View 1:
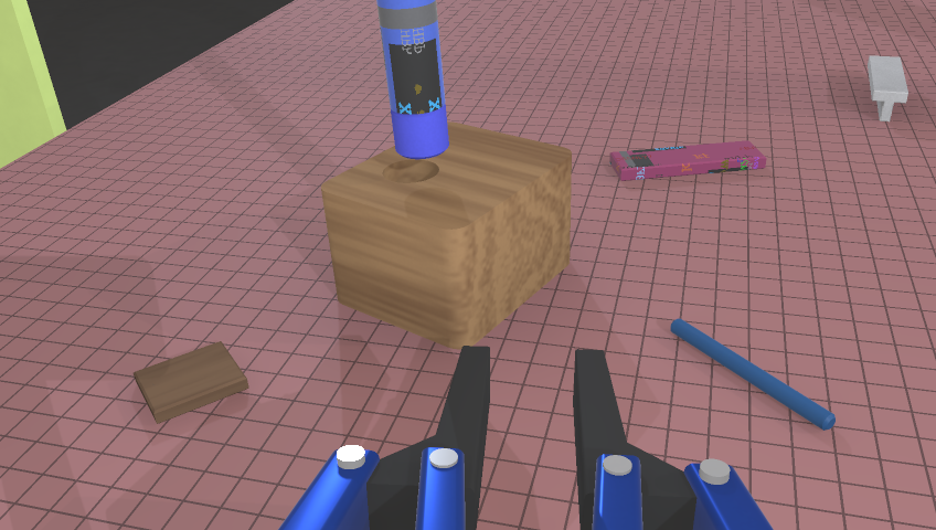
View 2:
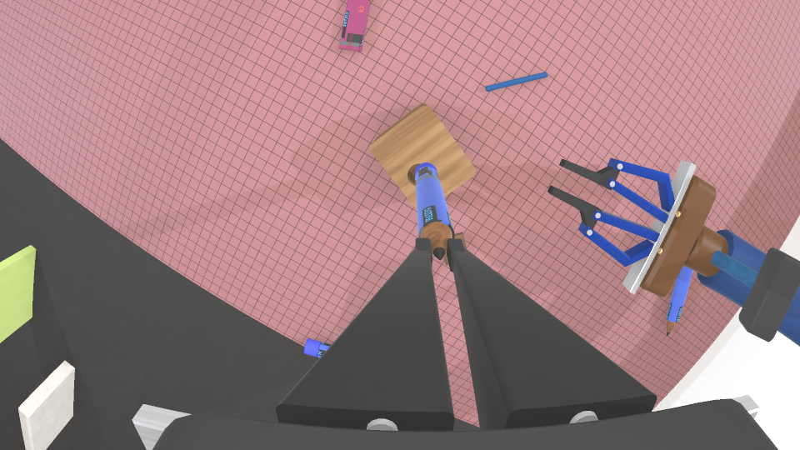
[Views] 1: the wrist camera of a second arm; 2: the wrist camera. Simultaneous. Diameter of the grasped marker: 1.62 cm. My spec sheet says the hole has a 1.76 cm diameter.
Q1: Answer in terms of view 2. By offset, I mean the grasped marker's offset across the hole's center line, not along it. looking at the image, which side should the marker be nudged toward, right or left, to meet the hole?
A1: left

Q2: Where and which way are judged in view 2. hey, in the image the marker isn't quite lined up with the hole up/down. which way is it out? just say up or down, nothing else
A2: up

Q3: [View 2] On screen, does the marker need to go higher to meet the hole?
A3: No

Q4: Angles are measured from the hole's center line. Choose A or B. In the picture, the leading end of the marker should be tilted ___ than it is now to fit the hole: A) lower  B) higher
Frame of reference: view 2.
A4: A
